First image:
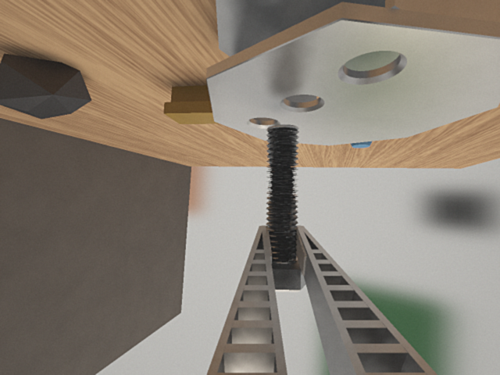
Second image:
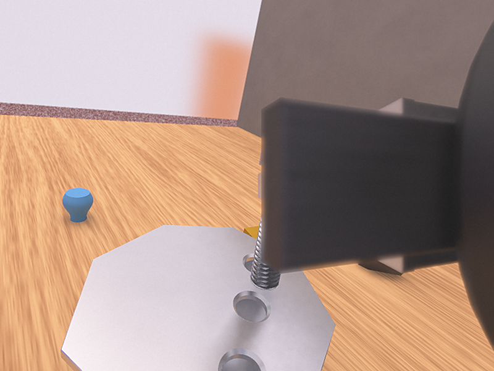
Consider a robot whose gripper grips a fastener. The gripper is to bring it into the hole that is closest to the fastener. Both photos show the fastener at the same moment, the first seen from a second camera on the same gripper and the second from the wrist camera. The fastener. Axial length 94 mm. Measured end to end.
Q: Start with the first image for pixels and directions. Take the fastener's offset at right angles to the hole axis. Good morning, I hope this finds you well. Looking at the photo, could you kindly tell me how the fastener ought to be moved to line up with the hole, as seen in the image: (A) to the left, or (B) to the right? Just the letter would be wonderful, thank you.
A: B
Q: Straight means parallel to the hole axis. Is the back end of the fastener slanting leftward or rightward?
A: It slants rightward.
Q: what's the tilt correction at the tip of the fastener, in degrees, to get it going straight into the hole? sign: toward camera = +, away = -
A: -5°
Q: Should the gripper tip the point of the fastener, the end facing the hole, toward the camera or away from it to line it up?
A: Away from it
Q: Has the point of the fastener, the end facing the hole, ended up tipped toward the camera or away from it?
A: Toward the camera
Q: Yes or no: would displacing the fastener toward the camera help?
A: Yes
